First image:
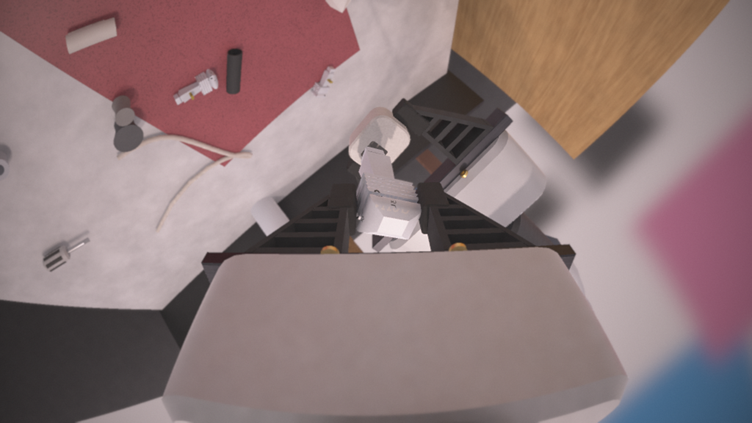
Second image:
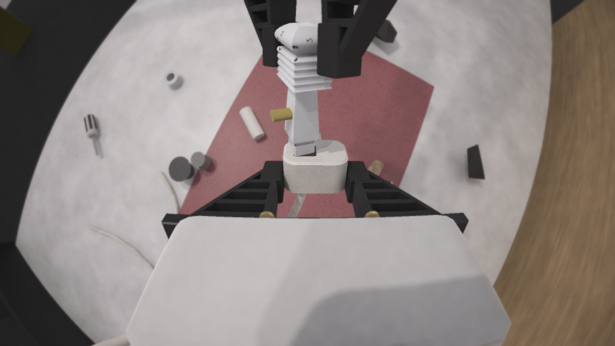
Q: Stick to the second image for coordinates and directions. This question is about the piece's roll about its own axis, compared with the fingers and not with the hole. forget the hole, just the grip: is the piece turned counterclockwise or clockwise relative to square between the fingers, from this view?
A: clockwise

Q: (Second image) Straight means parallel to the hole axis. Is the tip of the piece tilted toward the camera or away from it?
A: away

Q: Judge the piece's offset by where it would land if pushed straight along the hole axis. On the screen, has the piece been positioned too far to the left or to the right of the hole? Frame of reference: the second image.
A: It has been positioned too far to the left.

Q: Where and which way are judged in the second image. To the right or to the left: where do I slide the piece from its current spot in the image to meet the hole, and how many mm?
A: To the right, 2 mm

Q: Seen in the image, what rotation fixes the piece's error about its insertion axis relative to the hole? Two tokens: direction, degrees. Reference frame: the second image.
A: clockwise 20.8

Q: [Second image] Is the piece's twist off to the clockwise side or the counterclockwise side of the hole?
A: counterclockwise

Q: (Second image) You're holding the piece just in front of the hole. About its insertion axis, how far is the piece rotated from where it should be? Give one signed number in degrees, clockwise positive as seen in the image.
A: -20.8°
